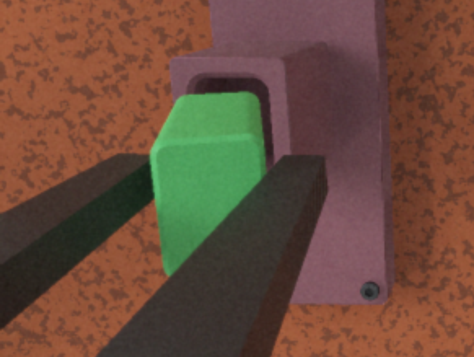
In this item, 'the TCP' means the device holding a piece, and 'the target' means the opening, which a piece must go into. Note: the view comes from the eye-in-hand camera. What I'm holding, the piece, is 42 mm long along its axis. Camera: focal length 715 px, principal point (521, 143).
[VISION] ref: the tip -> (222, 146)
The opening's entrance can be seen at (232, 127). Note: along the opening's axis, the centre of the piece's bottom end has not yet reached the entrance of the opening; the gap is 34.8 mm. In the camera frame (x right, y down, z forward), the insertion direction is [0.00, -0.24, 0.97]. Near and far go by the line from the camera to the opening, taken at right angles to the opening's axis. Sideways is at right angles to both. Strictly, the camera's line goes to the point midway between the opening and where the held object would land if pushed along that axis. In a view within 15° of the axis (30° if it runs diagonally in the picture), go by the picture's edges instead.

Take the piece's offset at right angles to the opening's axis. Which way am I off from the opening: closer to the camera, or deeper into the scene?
Closer to the camera.
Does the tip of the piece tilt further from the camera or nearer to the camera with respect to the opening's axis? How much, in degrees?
Further, 19°
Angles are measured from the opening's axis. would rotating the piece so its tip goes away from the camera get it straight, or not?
no
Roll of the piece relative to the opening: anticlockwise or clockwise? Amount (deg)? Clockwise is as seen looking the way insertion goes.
0°
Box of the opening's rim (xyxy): [190, 77, 273, 175]
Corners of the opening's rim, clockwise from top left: (190, 77), (266, 78), (273, 175), (200, 175)
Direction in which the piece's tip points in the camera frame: [-0.35, -0.22, 0.91]
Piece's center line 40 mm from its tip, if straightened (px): (112, 211)
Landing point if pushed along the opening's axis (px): (278, 112)
